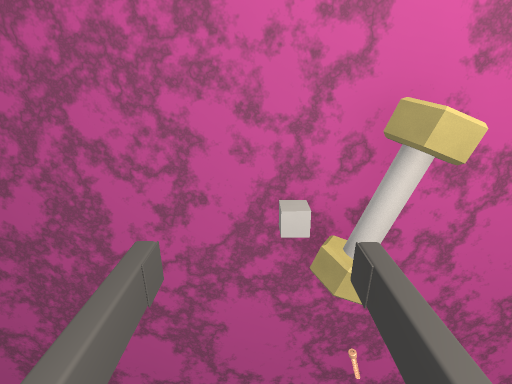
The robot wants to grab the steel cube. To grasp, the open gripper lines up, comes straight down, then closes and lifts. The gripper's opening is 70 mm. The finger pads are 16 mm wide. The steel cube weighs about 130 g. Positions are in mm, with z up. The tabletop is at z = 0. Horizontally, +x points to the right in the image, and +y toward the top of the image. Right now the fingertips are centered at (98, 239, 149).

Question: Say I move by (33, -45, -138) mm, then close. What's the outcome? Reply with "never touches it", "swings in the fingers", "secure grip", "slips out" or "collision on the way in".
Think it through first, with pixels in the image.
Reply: Open fingertips: (255, 212) and (332, 213)
Their height above the table: 12 mm
Way in: clear.
The fingers overlap it by 14 mm from their tips.
Width at the pads: 25 mm
Once gripped, the pads press on it head-on.
Weight: about 130 g
Center of mass: (293, 218), 7 mm horizontally from the middle of where it's gripped
The pads can hold that.
Answer: secure grip

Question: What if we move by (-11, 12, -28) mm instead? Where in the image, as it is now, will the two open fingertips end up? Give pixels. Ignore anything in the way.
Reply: (154, 201) and (310, 201)

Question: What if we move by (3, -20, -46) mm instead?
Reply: (199, 242) and (326, 242)

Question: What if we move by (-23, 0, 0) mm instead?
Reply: (97, 260) and (288, 261)

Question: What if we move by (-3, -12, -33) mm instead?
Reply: (181, 242) and (322, 243)

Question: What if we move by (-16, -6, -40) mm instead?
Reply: (157, 223) and (294, 224)

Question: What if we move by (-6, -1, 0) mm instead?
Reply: (146, 262) and (337, 263)

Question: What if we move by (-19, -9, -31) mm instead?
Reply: (147, 237) and (290, 238)
